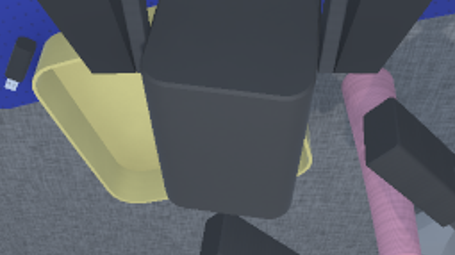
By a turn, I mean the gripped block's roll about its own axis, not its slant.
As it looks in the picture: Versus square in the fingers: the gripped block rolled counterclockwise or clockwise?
Clockwise

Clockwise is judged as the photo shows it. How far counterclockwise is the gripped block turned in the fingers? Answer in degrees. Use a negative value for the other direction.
-8.1

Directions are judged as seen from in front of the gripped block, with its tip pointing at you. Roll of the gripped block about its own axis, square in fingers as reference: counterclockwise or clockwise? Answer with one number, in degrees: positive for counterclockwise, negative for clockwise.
8.1
